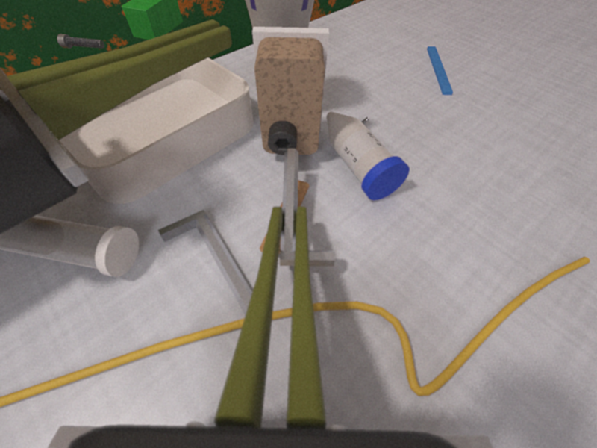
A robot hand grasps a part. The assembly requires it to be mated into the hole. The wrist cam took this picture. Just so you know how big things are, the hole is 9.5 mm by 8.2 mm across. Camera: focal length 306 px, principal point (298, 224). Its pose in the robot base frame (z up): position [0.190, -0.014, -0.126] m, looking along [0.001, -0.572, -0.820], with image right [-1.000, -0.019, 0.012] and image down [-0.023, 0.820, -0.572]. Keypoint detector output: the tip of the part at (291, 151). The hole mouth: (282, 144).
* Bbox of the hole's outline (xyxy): [275, 139, 289, 149]
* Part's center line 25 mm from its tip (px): (290, 184)
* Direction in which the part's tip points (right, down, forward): [0.02, -0.91, 0.41]
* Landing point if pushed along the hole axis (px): (291, 147)
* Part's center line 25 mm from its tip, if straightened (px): (290, 179)
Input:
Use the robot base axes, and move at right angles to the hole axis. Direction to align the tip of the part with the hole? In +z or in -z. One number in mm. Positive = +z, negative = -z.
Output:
+2.6
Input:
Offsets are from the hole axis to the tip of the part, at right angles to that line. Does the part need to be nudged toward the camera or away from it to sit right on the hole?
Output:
Toward it
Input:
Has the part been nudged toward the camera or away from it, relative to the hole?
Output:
Away from it
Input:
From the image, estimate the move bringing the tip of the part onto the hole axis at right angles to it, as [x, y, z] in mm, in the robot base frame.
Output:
[6.2, 0.0, 2.6]
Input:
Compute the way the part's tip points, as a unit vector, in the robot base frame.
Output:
[0.00, -0.98, 0.19]
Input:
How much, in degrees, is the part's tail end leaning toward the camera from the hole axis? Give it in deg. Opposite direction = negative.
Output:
-11
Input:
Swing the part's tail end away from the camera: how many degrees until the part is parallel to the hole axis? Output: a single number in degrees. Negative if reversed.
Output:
-11
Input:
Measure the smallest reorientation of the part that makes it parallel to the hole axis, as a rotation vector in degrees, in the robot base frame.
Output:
[11, 0, 0]
